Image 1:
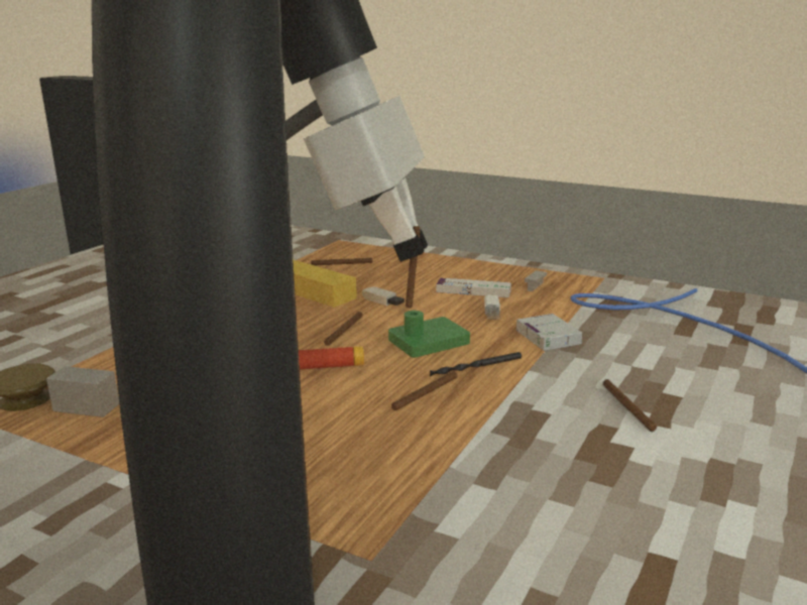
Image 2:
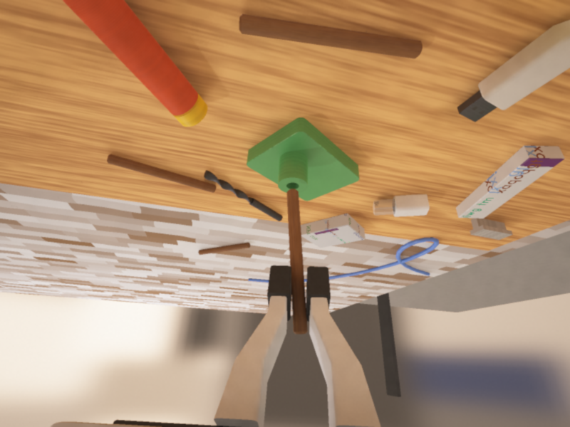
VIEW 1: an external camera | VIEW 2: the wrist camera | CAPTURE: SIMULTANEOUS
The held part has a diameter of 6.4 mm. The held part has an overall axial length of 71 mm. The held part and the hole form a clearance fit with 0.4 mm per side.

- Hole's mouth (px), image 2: [292, 186]
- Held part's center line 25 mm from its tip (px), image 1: [411, 279]
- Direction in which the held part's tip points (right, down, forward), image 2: [-0.04, -0.92, 0.38]
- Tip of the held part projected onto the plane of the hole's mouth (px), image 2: [292, 181]
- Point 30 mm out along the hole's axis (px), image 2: [291, 235]
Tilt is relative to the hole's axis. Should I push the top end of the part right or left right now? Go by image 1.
Left
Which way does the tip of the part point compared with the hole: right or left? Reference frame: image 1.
Left
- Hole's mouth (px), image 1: [413, 313]
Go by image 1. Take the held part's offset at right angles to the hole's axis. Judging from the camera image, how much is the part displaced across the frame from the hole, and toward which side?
4.4 mm toward the left
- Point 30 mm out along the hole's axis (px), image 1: [413, 281]
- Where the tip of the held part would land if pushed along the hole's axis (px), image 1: [408, 313]
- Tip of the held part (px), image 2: [292, 190]
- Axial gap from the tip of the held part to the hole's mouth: 5.8 mm
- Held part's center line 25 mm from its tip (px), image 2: [295, 234]
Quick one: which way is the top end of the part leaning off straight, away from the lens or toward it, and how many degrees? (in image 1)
Away from the lens, 3°
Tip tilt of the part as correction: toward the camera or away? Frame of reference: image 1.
As correction, the tip should be tilted 3° away from the camera.
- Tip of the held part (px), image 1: [408, 307]
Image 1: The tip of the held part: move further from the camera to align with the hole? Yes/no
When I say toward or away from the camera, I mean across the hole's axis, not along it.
No
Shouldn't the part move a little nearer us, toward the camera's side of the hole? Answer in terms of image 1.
Yes
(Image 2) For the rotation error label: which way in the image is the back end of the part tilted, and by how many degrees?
Right, 5°
